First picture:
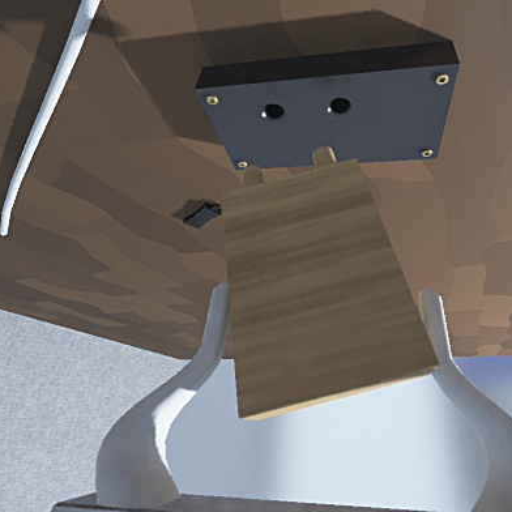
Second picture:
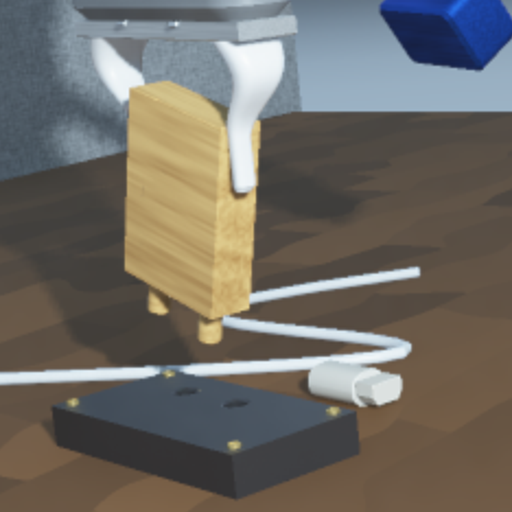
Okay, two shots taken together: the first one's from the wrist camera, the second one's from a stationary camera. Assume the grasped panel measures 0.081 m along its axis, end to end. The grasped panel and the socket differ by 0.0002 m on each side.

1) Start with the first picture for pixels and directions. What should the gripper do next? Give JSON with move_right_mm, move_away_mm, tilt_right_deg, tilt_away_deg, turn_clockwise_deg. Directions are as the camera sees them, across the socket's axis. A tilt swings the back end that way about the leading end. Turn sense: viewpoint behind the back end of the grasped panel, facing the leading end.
{"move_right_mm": 5.9, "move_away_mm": -4.2, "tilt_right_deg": -15, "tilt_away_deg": 3, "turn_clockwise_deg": 0}
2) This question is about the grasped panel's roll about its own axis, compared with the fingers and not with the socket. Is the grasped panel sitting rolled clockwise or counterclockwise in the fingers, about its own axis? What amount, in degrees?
counterclockwise, 6.6 deg
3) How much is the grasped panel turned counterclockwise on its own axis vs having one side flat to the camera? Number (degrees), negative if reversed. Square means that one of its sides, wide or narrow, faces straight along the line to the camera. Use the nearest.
2.6
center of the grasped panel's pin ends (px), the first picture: (286, 162)
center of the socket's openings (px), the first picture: (306, 110)
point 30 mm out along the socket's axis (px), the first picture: (302, 164)
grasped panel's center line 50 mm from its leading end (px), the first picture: (314, 281)
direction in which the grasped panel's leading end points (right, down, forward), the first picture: [-0.21, -0.79, 0.58]
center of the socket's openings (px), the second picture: (210, 397)
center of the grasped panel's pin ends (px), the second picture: (184, 324)
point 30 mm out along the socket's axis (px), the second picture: (200, 314)
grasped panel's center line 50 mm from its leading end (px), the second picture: (190, 190)
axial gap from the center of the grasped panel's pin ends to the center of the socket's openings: 26.0 mm
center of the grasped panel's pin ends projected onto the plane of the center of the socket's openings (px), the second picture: (192, 396)
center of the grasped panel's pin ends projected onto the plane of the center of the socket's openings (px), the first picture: (291, 116)
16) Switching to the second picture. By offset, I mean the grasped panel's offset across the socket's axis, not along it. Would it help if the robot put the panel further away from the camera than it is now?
No
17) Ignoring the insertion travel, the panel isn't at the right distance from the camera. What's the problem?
It's too far from the camera.
